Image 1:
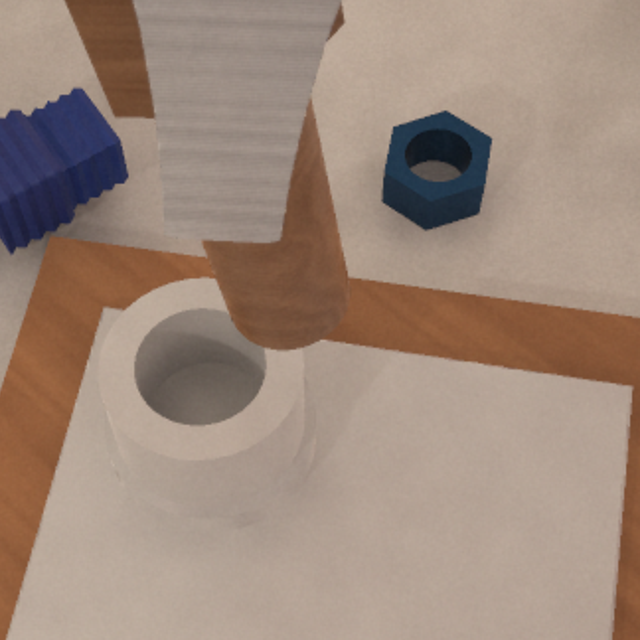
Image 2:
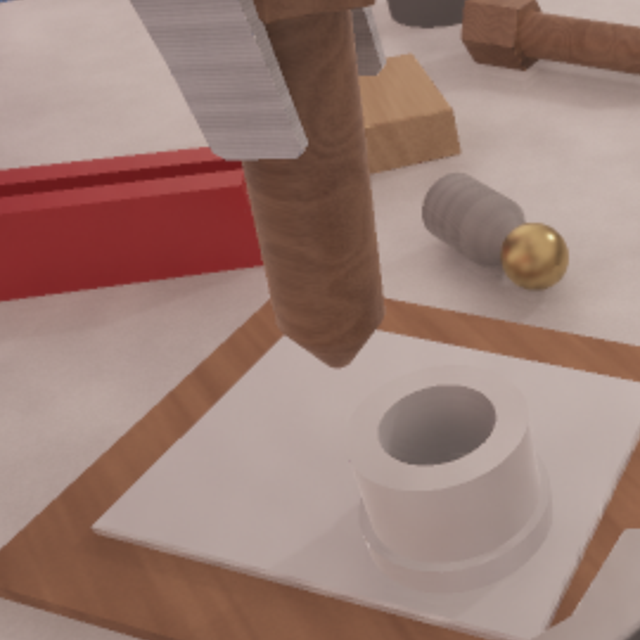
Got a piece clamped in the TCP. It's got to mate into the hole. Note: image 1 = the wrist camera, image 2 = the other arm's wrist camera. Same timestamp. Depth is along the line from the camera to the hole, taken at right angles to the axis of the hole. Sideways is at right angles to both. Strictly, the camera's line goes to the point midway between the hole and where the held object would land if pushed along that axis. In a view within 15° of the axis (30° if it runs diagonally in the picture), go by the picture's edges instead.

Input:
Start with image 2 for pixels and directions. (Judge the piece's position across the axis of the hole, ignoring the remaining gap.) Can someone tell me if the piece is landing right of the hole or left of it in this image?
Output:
It's landing left of it.

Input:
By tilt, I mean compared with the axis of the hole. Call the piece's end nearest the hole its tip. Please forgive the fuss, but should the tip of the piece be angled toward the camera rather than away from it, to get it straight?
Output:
Yes

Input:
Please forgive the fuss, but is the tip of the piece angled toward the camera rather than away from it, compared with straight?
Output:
No

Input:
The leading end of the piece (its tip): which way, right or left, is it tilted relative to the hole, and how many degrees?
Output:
Left, 7°

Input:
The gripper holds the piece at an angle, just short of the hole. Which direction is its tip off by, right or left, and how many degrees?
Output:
Left, 7 degrees

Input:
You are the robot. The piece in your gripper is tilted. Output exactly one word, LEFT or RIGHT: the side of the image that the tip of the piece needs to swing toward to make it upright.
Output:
RIGHT

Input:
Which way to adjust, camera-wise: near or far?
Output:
Near.

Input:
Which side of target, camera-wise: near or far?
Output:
Far.
